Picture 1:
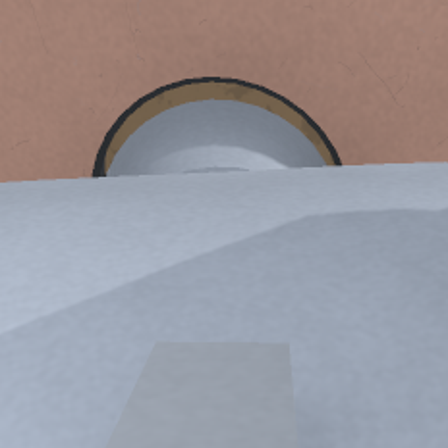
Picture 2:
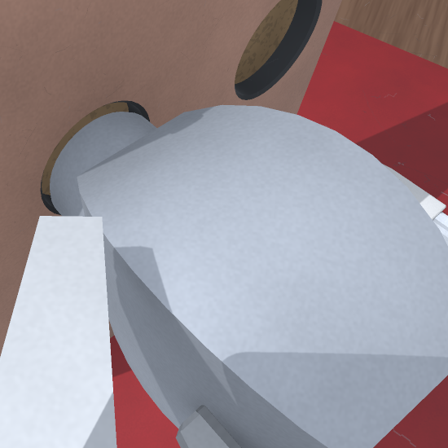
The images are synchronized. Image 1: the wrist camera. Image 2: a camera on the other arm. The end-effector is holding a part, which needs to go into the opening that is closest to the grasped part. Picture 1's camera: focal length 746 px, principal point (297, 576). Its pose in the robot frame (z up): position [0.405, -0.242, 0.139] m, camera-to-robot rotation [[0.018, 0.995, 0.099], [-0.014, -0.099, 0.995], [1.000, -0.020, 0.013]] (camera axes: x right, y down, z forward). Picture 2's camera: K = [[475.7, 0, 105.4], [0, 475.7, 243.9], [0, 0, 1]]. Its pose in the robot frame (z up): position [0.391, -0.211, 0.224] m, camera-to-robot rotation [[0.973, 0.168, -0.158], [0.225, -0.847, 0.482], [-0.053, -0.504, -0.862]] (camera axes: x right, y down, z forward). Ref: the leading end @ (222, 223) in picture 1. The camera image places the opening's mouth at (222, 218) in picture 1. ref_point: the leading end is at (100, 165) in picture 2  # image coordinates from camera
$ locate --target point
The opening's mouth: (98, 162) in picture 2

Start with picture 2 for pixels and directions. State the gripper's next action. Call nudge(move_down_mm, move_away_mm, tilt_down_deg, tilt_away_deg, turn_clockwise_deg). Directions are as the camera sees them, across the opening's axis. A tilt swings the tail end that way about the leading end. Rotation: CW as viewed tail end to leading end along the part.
nudge(-0.1, 0.0, 0, 4, 0)
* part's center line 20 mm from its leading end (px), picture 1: (227, 313)
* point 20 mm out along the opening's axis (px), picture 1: (217, 313)
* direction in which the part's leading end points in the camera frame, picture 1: [-0.09, -0.81, 0.57]
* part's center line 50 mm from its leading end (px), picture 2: (245, 307)
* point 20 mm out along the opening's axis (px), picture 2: (150, 212)
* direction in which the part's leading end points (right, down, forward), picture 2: [-0.58, -0.65, 0.49]
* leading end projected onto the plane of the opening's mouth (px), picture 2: (97, 162)
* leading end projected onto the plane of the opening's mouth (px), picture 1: (222, 217)
